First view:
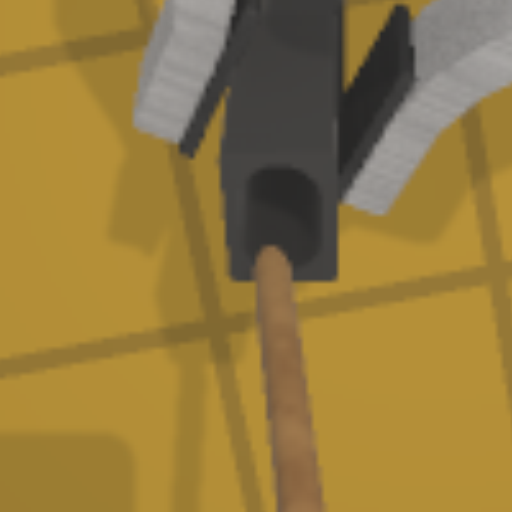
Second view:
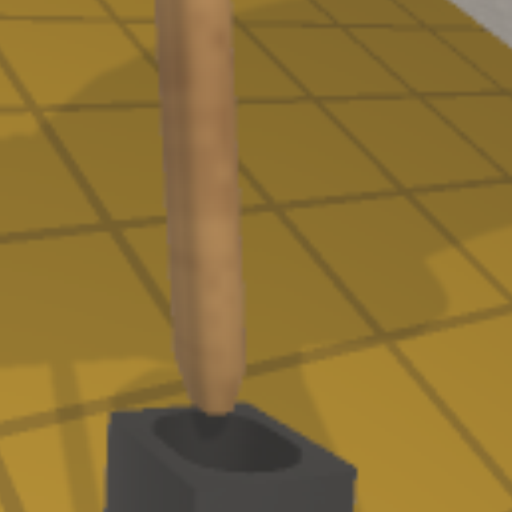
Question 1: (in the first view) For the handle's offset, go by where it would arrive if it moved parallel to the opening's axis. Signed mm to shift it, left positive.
-1 mm
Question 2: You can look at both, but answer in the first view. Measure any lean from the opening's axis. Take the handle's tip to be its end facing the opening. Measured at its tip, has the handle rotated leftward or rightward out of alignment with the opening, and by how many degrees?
Leftward, 6.3°
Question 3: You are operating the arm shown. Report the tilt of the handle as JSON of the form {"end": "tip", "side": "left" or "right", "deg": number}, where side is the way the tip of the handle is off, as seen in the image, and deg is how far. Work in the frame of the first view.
{"end": "tip", "side": "left", "deg": 6.3}
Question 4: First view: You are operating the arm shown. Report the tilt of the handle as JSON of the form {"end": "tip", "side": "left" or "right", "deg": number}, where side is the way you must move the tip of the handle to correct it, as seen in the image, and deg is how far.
{"end": "tip", "side": "right", "deg": 6.3}
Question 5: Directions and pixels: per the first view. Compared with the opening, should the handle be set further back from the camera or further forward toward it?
Further forward
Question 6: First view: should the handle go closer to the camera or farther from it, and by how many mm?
closer to the camera, 6 mm
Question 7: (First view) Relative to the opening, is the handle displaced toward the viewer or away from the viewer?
Away from the viewer
